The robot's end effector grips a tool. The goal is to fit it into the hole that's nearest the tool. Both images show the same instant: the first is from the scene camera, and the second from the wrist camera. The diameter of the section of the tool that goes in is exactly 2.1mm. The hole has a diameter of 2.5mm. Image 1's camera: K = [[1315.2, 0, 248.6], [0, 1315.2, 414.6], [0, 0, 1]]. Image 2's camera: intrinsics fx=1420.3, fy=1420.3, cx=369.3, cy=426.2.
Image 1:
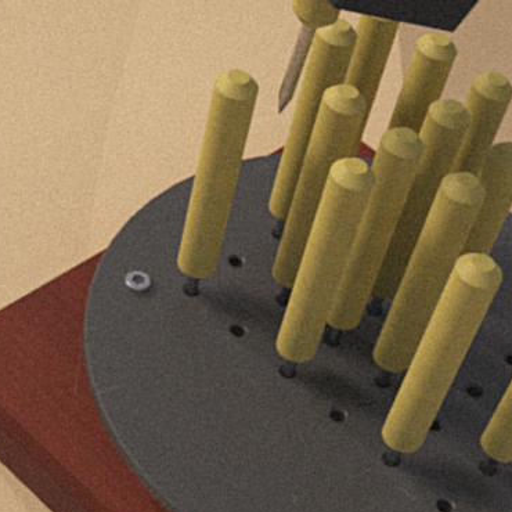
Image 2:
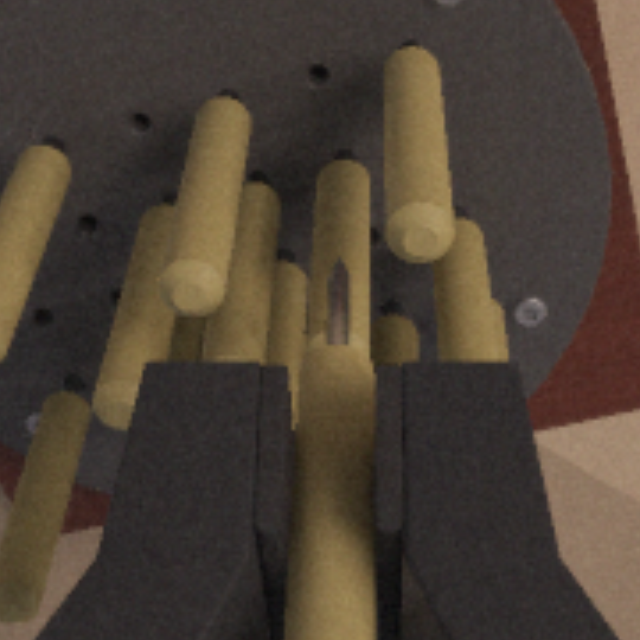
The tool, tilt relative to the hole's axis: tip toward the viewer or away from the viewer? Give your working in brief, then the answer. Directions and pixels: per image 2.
If it were straight, the tool would be seen about 30° from end-on
It's seen about 35° from end-on
Its tail end leans 35 - 30 = 5° away from the viewer, so its tip points toward the viewer
=> toward
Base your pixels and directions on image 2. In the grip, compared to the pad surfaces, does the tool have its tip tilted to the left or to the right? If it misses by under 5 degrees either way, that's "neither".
neither
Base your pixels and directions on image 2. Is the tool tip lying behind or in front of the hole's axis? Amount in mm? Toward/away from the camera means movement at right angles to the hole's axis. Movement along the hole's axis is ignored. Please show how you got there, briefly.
Image 2: tip at [339, 258], hole at [318, 76]
Image 1: tip at [279, 113], hole at [238, 330]
Let g be the gap along the axis, d the offset away from image 2's camera, and s the offset to the right in image 2
s ≈ 3.4 mm
In image 2 it looks 16.5 mm out along the axis: 0.39 g + 0.92 d - 0.02 s = 16.5
In image 1 it looks 31.3 mm out along the axis: 0.68 g + 0.46 d + 0.58 s = 31.3
Solving: g = 43.4 mm, d = -0.4 mm
=> 0.4 mm in front
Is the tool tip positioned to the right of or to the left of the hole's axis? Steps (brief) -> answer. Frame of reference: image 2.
Tip at [339, 258], hole at [318, 76]
Gap along the axis ≈ 43.7 mm
Pushed straight in, it lands at [346, 73]
Its miss has a component of 28.1 px to the right
Scale that way ≈ 8.37 px/mm
Offset = 28.1 / 8.37 = 3.4 mm
=> right
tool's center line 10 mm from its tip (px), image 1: [299, 54]
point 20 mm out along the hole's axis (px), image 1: [261, 245]
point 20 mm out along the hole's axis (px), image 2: [312, 151]
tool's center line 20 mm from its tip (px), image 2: [336, 396]
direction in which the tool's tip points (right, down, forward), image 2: [0.00, -0.67, 0.74]
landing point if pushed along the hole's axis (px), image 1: [226, 316]
